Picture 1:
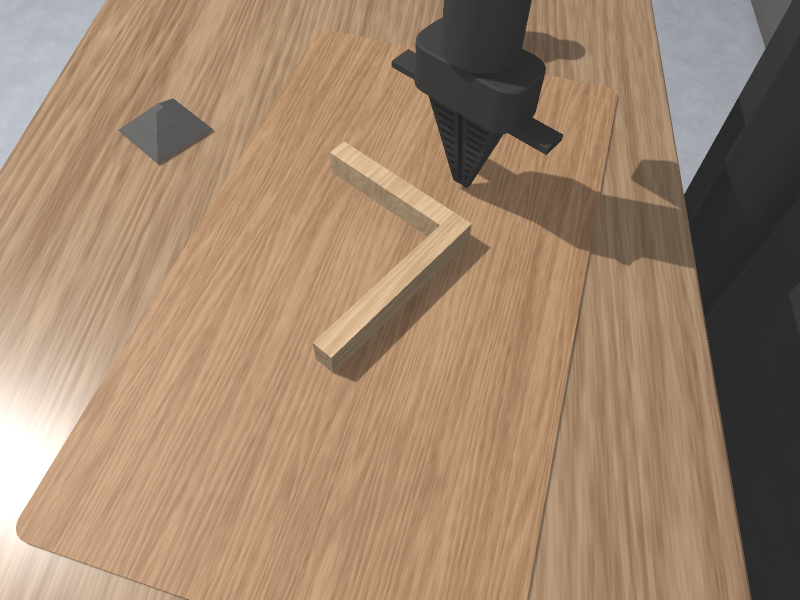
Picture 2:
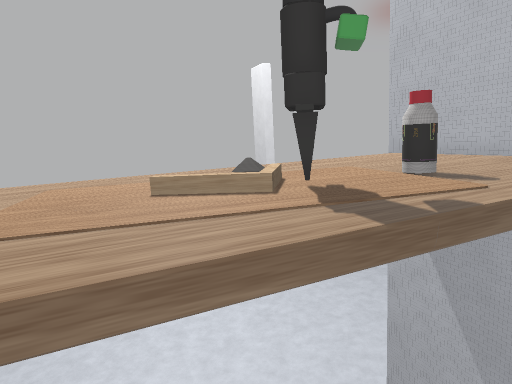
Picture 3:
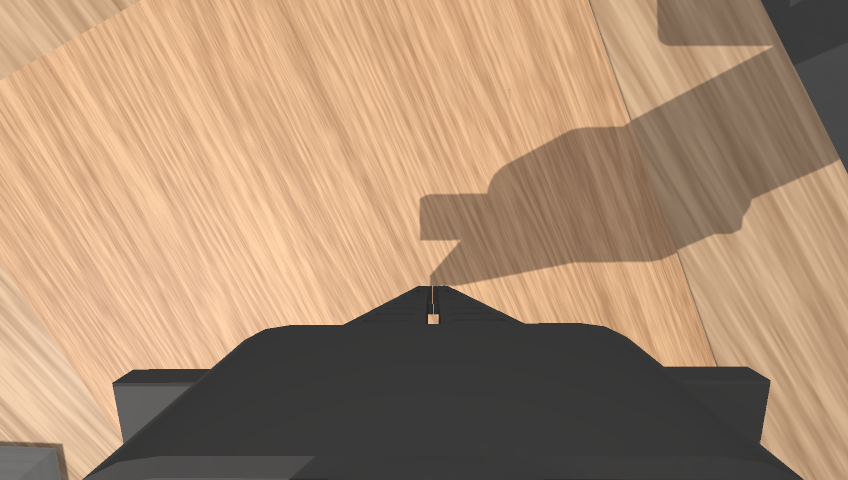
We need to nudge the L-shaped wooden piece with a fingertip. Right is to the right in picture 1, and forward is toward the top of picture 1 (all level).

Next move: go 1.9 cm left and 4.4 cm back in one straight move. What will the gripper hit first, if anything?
The L-shaped wooden piece
